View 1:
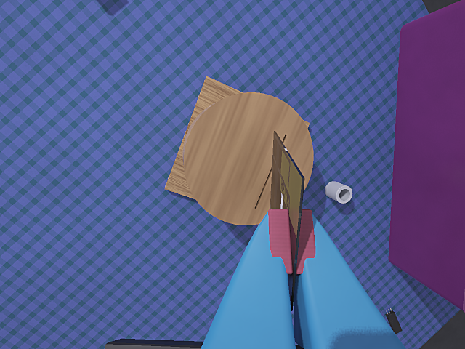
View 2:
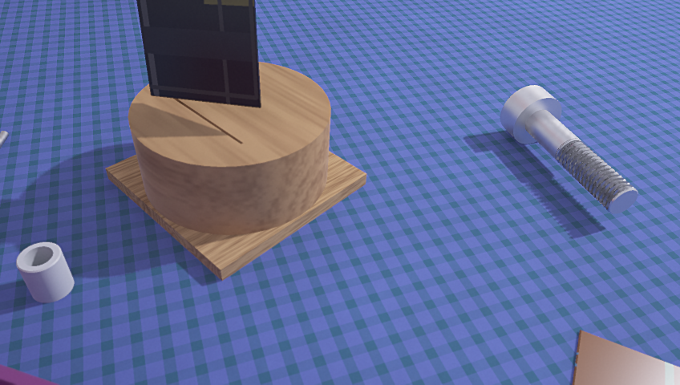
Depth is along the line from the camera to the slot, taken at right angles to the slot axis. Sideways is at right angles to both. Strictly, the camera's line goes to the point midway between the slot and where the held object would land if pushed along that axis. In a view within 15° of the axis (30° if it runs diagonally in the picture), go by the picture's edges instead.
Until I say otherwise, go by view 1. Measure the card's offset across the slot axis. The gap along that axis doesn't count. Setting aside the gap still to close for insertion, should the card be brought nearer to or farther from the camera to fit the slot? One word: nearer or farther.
farther
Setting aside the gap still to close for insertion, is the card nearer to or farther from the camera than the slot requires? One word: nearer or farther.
nearer
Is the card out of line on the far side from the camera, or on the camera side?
On the camera side, 1.7 mm.
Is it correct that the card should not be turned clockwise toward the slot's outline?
No
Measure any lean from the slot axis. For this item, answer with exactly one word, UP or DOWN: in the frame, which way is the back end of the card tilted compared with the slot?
DOWN
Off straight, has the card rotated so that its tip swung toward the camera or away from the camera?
Away from the camera
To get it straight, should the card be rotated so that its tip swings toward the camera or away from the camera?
Toward the camera
